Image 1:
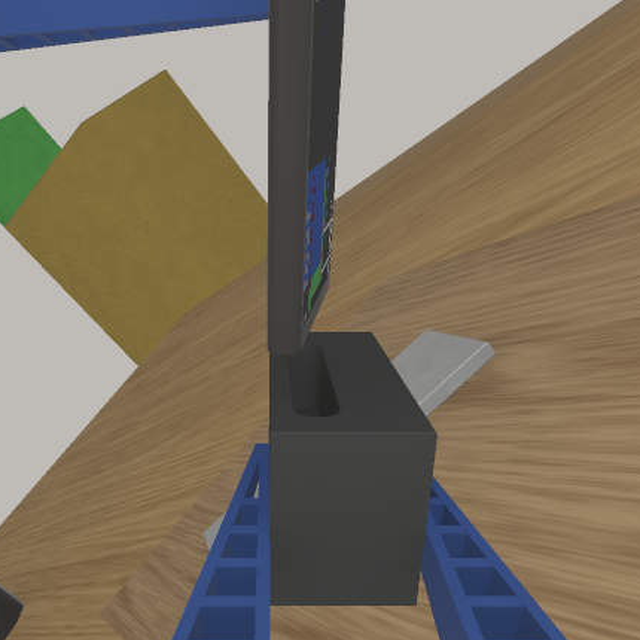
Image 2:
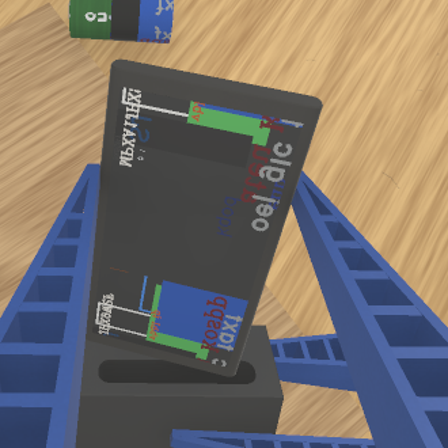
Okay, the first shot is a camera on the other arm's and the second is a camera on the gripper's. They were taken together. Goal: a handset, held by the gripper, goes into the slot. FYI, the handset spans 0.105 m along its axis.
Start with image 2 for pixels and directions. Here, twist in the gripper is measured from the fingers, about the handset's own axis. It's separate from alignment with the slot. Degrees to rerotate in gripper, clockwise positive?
-12°

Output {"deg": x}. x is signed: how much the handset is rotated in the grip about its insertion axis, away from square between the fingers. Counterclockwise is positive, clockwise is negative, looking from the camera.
{"deg": -12}

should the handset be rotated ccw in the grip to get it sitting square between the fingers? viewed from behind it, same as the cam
yes

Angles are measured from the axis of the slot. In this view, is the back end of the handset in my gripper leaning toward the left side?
No

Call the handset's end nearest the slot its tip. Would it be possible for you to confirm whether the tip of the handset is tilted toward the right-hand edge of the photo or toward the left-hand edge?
It is tilted toward the left-hand edge.

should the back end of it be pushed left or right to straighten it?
left

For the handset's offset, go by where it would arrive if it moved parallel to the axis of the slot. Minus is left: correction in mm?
7 mm

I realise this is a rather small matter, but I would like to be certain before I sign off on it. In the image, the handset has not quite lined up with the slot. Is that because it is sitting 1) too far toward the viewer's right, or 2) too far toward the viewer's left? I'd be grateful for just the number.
2

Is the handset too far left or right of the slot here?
left

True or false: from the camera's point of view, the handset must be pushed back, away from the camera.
True

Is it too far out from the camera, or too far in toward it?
Too far in toward the camera, 3 mm.

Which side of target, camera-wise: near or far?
Near.

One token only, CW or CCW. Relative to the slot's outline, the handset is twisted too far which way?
CW

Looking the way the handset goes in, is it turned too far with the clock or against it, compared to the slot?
With it
